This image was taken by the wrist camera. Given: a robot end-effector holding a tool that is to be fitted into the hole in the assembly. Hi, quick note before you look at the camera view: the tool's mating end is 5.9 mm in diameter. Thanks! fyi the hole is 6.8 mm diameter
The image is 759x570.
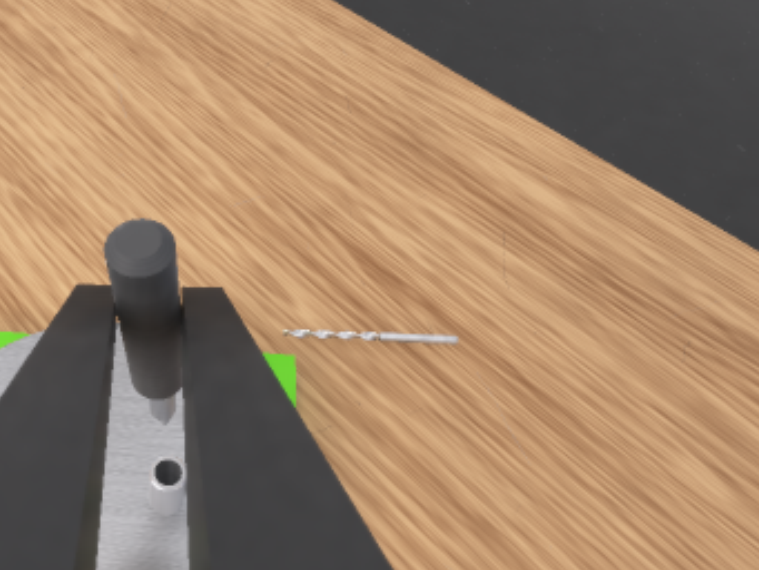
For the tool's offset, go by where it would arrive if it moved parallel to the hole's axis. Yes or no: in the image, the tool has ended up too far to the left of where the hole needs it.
Yes
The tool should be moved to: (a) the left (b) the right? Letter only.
b
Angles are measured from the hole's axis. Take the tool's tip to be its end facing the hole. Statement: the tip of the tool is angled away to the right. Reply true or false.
true
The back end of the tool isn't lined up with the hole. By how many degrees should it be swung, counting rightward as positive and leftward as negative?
+5°
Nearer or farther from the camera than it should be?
farther
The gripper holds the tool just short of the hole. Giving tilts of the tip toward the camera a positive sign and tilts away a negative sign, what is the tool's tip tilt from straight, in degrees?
-3°
